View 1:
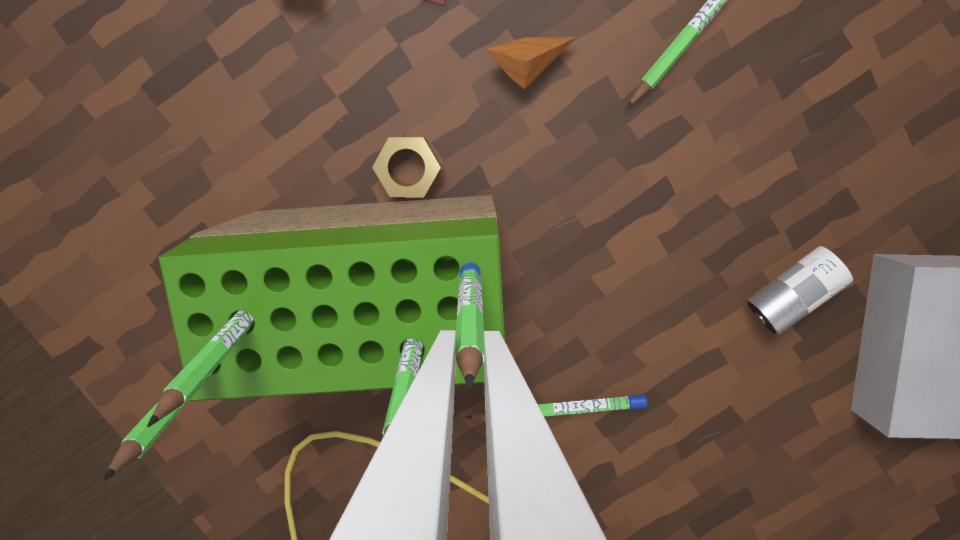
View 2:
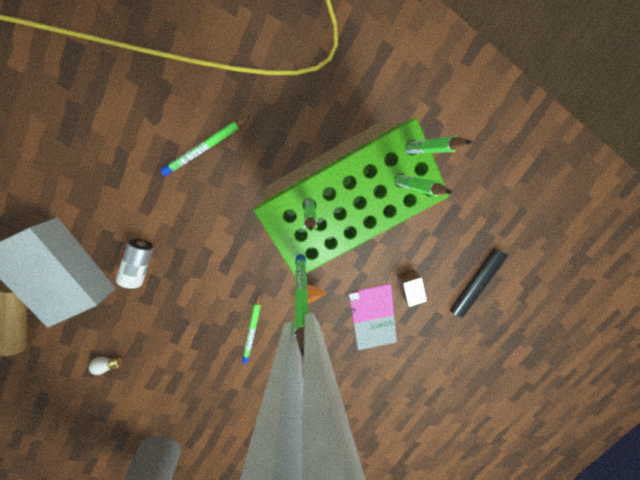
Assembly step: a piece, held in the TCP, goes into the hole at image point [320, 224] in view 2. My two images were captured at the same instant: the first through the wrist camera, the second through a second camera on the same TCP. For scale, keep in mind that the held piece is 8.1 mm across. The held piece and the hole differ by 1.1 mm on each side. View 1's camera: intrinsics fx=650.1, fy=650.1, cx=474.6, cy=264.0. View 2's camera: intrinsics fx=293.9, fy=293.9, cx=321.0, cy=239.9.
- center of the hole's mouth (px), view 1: [408, 311]
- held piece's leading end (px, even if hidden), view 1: [470, 271]
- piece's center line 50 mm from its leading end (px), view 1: [470, 309]
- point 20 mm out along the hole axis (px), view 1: [403, 331]
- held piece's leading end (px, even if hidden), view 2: [300, 258]
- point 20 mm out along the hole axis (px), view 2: [321, 230]
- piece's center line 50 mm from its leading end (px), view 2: [301, 289]
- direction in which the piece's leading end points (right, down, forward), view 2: [-0.08, -0.32, 0.94]
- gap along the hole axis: 1.3 mm
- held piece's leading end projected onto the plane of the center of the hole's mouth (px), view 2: [300, 257]
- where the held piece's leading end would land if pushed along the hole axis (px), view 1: [470, 270]

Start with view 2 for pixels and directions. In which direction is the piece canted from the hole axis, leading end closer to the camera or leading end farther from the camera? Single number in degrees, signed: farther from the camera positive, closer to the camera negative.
-3

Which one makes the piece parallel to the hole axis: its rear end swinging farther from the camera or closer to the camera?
closer

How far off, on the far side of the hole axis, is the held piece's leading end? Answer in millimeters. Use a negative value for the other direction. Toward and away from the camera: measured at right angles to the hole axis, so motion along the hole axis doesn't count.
25.8

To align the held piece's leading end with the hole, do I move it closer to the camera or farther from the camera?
closer

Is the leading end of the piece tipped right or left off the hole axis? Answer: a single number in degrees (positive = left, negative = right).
1

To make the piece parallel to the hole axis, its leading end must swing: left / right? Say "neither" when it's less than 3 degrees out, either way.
neither

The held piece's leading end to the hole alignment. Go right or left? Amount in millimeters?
right, 16.4 mm
